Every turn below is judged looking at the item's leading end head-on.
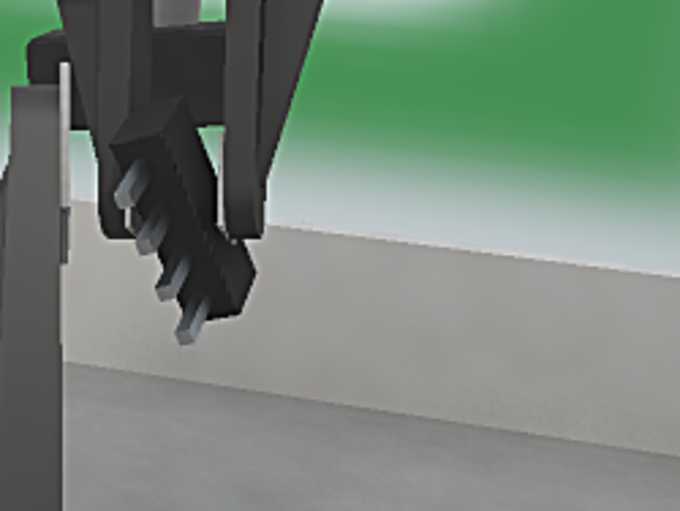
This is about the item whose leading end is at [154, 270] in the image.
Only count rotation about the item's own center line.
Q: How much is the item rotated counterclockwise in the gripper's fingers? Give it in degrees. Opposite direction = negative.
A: 15.8
